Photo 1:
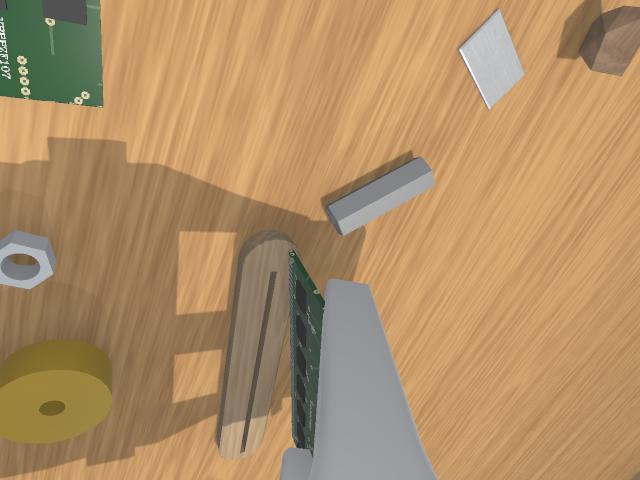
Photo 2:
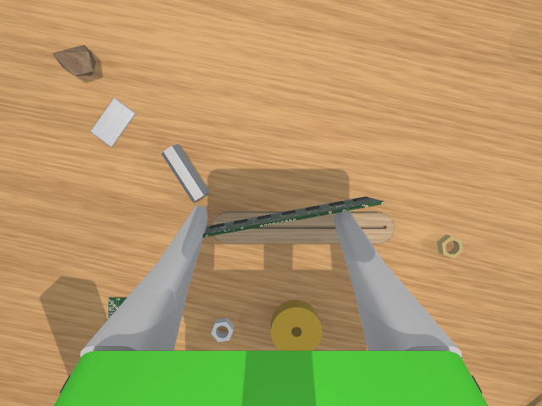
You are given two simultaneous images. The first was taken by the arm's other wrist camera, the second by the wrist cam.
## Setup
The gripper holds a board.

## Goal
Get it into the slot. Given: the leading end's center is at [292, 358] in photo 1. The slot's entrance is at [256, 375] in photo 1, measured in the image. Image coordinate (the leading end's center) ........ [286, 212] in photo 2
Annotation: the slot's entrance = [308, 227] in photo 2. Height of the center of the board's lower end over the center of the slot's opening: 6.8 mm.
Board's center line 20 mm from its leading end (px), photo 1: [311, 402]
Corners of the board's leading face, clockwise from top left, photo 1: [288, 256], [293, 255], [295, 430], [291, 431]
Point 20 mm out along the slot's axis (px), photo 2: [312, 232]
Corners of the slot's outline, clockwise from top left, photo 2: [233, 225], [383, 225], [383, 229], [233, 229]
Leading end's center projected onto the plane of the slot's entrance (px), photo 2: [286, 211]
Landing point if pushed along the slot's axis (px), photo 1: [286, 345]
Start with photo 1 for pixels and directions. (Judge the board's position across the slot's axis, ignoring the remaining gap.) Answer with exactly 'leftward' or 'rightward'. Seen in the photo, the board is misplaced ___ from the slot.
rightward
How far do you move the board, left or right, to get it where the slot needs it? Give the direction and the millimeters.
15 mm left
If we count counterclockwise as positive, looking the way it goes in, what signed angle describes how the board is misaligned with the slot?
11°
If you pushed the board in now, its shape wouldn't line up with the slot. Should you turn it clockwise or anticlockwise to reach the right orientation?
Turn it clockwise.
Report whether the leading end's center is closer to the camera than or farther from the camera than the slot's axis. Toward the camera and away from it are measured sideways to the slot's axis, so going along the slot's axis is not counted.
Closer
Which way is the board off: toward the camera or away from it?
Toward the camera, 9 mm.
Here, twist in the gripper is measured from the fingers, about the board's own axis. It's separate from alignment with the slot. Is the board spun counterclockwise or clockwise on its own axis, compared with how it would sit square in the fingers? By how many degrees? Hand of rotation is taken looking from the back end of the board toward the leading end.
Counterclockwise, 11°
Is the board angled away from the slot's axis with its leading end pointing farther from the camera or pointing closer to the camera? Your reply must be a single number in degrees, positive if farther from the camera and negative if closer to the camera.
0
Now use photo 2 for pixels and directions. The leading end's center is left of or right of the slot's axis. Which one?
Left
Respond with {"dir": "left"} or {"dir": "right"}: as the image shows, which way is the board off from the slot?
{"dir": "left"}
